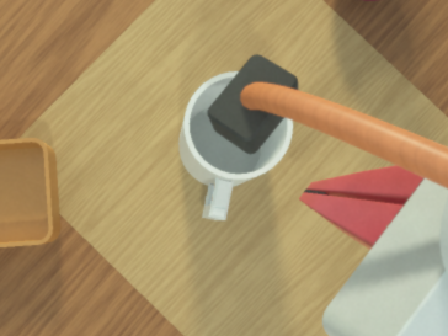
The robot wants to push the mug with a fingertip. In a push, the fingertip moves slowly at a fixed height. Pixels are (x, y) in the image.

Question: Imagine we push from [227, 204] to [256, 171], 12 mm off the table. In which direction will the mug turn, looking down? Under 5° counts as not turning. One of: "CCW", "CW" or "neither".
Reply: CCW
